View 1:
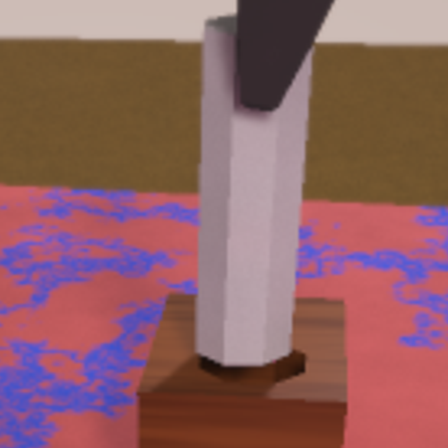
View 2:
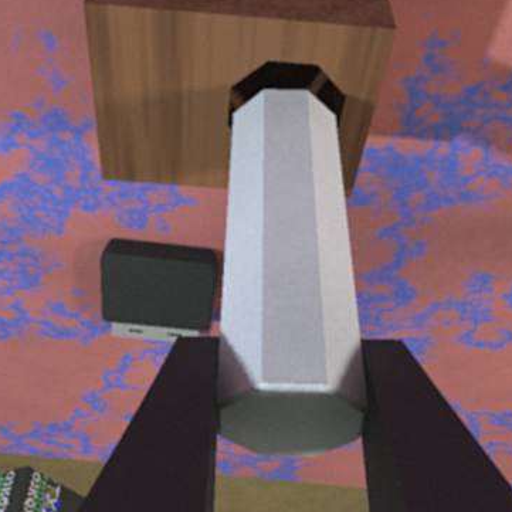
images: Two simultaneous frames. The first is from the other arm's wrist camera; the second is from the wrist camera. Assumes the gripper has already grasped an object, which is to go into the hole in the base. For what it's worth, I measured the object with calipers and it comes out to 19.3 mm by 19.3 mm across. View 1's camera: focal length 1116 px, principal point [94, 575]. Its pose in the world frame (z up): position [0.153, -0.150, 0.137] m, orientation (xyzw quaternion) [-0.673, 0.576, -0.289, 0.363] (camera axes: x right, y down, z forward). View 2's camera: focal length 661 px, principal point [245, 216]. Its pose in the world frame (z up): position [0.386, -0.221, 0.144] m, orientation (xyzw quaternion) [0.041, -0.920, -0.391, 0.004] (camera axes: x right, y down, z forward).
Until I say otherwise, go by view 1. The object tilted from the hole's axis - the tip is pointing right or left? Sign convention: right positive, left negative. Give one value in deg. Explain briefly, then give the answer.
Tip at [242, 347]
30 mm back along its center line: [249, 202]
If it were straight, that would be at [249, 202]
The difference has a component of 0.0 px left
At about 5.19 px/mm, that's 0.0 / 5.19 = 0.0 mm
Its back end leans asin(0.0 / 30) = 0° that way
Answer: 0

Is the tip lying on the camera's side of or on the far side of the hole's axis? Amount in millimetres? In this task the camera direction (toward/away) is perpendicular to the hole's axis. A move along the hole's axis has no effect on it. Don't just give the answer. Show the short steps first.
View 1: tip at [242, 347], hole at [252, 361]
View 2: tip at [283, 129], hole at [285, 111]
Let g be the gap along the axis, d the offset away from view 1's camera, and s the offset to the right in view 1
s ≈ -2.2 mm
In view 1 it looks 2.7 mm out along the axis: 0.91 g + 0.4 d = 2.7
In view 2 it looks -0.5 mm across the axis (right is positive): -0.99 d + 0.11 s = -0.5
Solving: g = 2.9 mm, d = 0.3 mm
Answer: far side, 0.3 mm

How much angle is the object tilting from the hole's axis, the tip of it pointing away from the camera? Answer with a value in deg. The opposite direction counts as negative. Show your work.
Tip at [242, 347]
30 mm back along its center line: [249, 202]
If it were straight, that would be at [249, 202]
The difference has a component of 0.0 px towards the camera
At about 1.54 px/mm, that's 0.0 / 1.54 = 0.0 mm
Its back end leans asin(0.0 / 30) = 0° that way
Answer: 0
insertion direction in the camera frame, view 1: [0.03, 0.82, 0.57]
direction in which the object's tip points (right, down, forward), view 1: [0.03, 0.82, 0.57]
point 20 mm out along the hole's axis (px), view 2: [287, 181]
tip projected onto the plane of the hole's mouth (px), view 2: [283, 120]
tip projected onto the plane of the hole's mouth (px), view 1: [241, 360]

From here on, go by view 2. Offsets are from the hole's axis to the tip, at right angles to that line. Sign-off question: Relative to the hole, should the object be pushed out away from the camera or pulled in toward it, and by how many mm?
In toward the camera, 2.2 mm

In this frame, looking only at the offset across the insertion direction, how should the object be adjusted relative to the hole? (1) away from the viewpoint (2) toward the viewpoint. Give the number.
2
